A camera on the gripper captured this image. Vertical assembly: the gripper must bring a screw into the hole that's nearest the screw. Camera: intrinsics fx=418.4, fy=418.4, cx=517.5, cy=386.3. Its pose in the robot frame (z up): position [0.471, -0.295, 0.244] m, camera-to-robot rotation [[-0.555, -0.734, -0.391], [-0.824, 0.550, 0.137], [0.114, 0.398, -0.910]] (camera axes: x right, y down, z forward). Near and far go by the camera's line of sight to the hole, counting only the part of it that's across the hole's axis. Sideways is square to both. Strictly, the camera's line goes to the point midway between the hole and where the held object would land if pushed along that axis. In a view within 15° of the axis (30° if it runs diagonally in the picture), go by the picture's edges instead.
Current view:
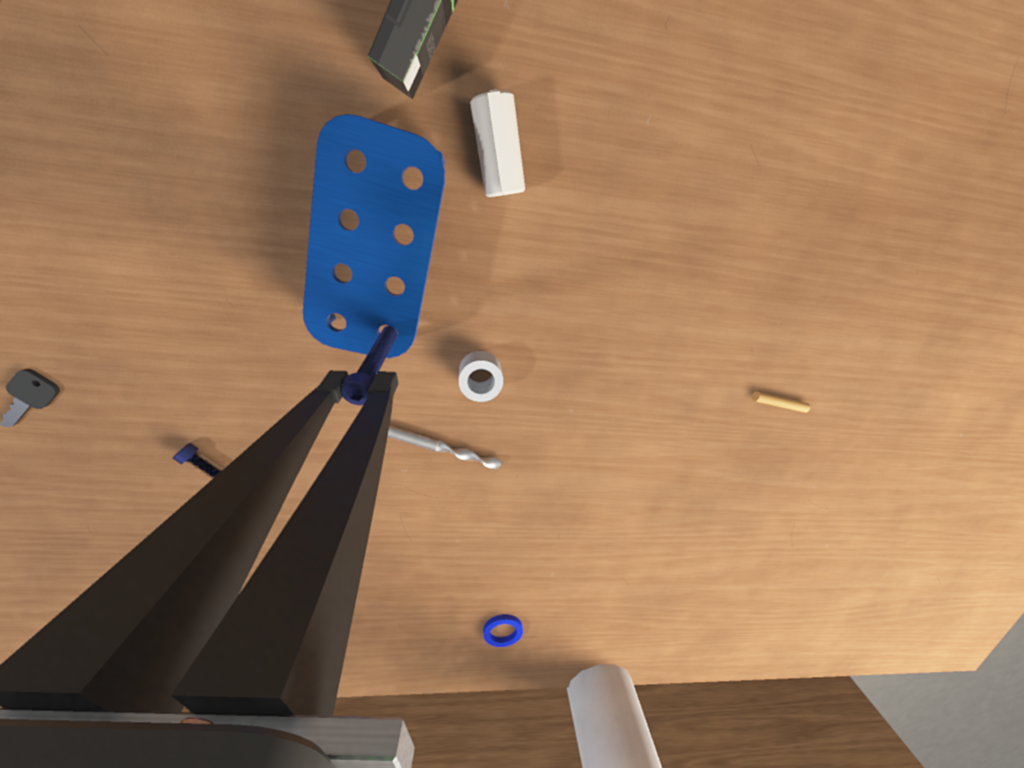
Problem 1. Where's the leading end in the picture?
[390, 332]

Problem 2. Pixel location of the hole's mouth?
[386, 334]

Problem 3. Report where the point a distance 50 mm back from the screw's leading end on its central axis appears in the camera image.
[357, 390]

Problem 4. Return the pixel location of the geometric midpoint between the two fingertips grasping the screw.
[364, 377]

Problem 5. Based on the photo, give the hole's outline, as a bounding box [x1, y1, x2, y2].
[377, 325, 396, 342]

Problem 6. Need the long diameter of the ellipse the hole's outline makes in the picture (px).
19 px

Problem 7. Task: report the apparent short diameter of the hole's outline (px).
17 px

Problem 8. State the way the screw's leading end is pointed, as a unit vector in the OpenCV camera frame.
[0.02, -0.58, 0.82]

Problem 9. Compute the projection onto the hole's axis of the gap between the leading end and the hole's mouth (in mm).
2 mm

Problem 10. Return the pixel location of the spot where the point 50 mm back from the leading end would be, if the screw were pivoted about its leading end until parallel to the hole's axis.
[369, 367]

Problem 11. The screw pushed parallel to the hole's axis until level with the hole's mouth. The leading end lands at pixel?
[391, 331]

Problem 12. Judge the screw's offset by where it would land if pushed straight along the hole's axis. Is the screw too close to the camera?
Yes.

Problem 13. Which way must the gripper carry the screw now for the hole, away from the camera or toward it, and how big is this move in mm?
Away from the camera, 2 mm.

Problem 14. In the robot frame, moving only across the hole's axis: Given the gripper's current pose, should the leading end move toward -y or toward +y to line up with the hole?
+y

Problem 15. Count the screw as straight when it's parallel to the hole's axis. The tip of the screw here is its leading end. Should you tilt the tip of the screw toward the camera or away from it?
away

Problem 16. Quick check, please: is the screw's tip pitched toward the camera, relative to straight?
Yes

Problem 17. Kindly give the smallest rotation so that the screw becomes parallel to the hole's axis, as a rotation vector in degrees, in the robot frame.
[13, 5, 0]

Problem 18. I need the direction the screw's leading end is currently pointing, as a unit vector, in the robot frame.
[0.09, -0.22, -0.97]
